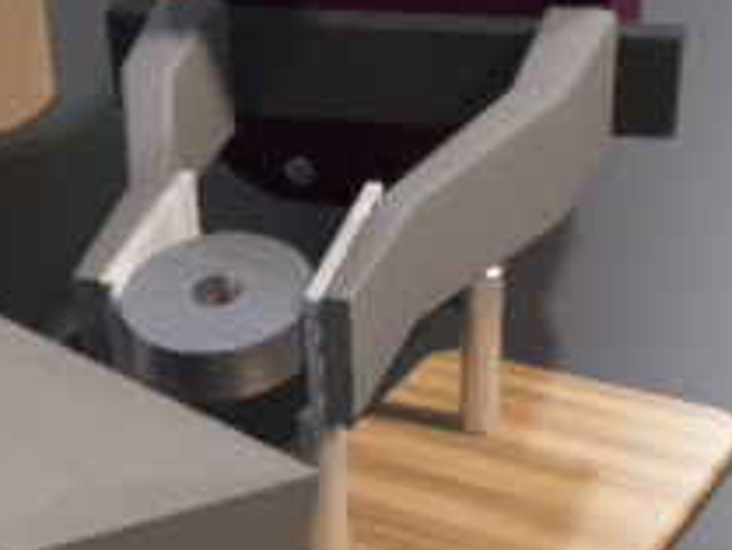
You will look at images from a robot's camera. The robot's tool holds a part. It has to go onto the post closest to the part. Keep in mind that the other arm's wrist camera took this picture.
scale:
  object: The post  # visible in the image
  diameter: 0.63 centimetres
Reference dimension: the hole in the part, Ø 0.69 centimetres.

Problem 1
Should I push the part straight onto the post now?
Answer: Not yet. Swing the part's back end 3 deg right and 9 deg to the far side, pivoting on its bottom. Move the part 12.6 mm right and 3.5 mm to the near side. Then push it straight on.
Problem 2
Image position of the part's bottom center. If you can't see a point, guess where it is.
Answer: (224, 340)
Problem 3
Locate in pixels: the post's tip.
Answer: (320, 413)
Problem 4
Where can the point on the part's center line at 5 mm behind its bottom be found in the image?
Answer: (219, 310)
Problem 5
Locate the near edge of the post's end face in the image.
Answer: (321, 422)
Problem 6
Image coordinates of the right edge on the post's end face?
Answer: (339, 411)
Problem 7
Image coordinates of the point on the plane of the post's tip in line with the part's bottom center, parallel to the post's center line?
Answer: (229, 406)
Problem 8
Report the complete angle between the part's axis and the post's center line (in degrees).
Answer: 10 deg
